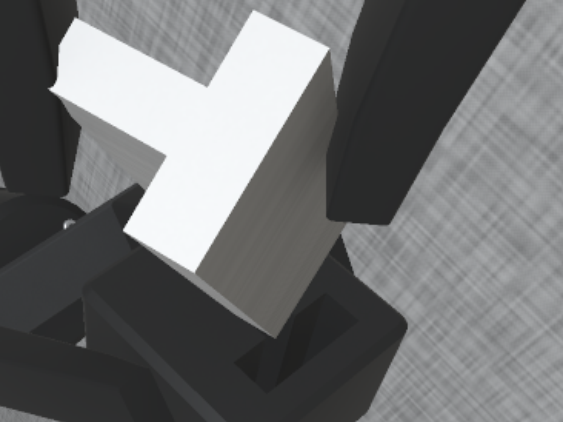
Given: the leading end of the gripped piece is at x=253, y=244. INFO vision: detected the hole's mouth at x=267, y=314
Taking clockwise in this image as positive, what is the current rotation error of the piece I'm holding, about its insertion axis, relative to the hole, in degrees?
-14°

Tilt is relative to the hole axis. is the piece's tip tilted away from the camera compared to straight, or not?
yes
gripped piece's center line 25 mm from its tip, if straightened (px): x=269, y=158
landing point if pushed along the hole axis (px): x=243, y=297
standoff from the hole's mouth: 19 mm
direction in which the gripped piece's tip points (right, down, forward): [0.25, 0.05, 0.97]

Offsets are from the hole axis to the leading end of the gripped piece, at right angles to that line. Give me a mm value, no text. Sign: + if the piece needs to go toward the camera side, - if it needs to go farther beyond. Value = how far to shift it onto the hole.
3

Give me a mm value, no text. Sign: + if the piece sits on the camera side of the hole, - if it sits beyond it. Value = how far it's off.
-3

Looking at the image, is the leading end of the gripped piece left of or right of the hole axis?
left

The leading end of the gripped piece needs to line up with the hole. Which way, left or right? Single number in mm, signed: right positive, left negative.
+6
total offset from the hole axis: 7 mm
